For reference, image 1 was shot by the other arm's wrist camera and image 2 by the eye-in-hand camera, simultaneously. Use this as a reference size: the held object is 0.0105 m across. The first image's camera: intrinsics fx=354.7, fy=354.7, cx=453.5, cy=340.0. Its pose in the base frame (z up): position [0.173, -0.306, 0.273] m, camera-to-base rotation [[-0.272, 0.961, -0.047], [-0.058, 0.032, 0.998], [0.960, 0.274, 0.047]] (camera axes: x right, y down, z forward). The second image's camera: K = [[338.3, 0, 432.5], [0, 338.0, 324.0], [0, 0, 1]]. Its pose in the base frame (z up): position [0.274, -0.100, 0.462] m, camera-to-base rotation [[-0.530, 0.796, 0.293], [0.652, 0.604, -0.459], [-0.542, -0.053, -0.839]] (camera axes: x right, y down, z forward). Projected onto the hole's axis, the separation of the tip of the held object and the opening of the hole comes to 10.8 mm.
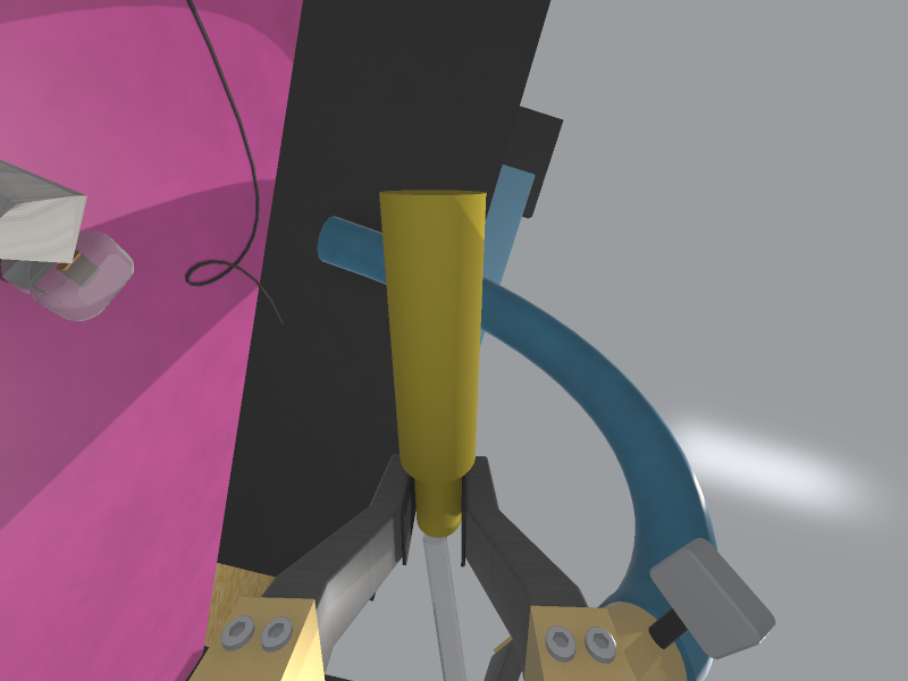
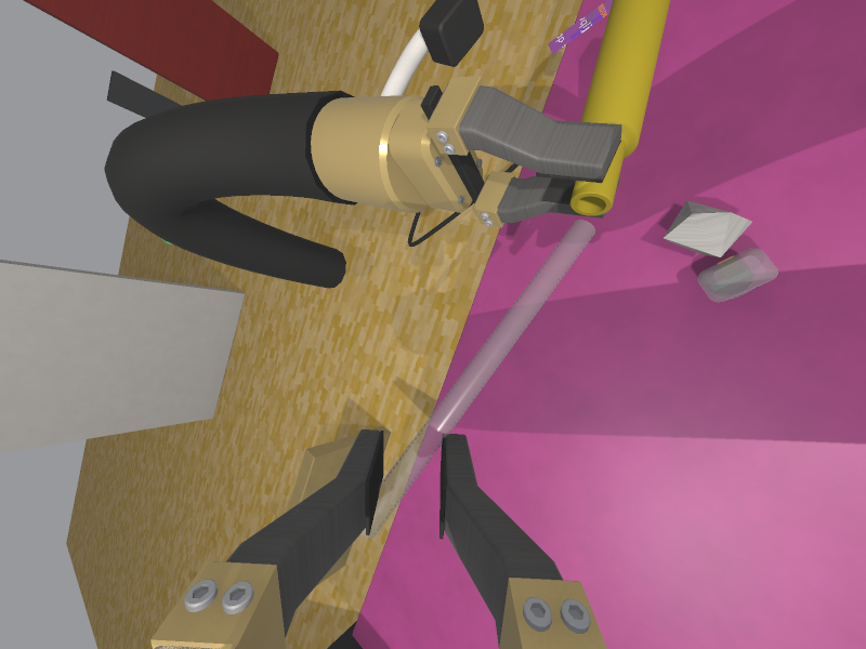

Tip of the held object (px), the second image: x=584, y=227
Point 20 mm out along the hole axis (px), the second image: x=581, y=243
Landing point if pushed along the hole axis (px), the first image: x=434, y=518
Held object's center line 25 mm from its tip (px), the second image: x=554, y=269
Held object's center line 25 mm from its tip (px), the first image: x=442, y=590
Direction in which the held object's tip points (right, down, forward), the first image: [-0.13, -0.99, -0.11]
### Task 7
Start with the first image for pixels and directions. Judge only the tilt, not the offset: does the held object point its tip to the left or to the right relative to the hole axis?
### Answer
Left
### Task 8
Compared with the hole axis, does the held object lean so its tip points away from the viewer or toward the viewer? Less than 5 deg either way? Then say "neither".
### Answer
Away
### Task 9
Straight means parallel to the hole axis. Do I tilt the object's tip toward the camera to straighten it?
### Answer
Yes.
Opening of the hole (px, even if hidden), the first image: x=439, y=517
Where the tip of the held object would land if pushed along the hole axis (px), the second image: x=589, y=207
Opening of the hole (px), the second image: x=590, y=205
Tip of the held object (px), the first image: x=435, y=536
